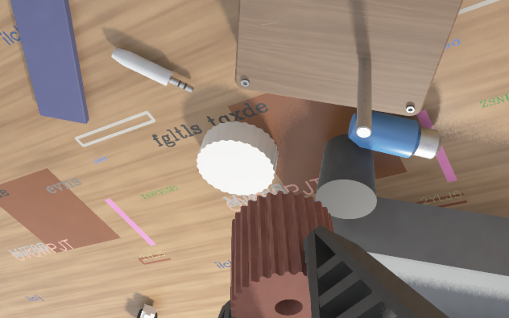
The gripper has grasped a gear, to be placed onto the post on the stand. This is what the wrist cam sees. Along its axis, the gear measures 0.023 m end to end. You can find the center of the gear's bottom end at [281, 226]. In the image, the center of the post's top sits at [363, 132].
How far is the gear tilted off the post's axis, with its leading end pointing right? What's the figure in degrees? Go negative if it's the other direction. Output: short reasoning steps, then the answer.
Leading end at [281, 226]
20 mm back along its center line: [287, 294]
If it were straight, that would be at [270, 296]
The difference has a component of 17.1 px right
At about 4.36 px/mm, that's 17.1 / 4.36 = 3.9 mm
Its back end leans asin(3.9 / 20) = 11° that way, so its leading end points left
Answer: -11
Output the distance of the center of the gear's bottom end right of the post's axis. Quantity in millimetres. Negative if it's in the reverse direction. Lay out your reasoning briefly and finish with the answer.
Leading end at [281, 226], post at [363, 132]
Gap along the axis ≈ 64.0 mm
Pushed straight on, it lands at [305, 79]
Its miss has a component of 62.5 px left
Scale that way ≈ 2.78 px/mm
Offset = 62.5 / 2.78 = 22.5 mm
Answer: -22.5
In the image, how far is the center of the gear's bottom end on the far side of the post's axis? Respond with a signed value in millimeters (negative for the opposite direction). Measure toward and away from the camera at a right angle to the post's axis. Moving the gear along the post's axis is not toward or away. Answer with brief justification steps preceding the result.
Leading end at [281, 226], post at [363, 132]
Gap along the axis ≈ 64.0 mm
Pushed straight on, it lands at [305, 79]
Its miss has a component of 48.2 px towards the camera
Scale that way ≈ 2.11 px/mm
Offset = 48.2 / 2.11 = 22.8 mm
Answer: -22.8
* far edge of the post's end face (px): [363, 138]
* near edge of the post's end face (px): [364, 127]
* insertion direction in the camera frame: [0.18, -0.65, 0.74]
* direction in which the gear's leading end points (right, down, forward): [-0.02, -0.60, 0.80]
